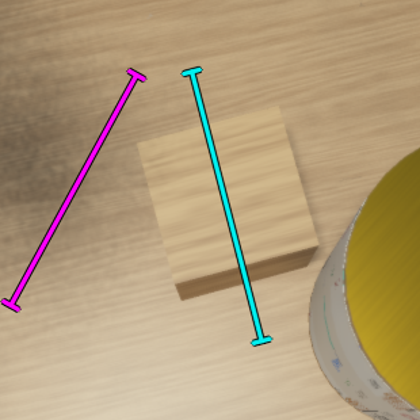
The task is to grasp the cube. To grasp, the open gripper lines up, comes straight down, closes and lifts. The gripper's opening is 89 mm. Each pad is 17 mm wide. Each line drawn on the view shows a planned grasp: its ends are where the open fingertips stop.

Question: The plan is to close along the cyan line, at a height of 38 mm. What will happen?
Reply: It's held firmly, and lifts cleanly.
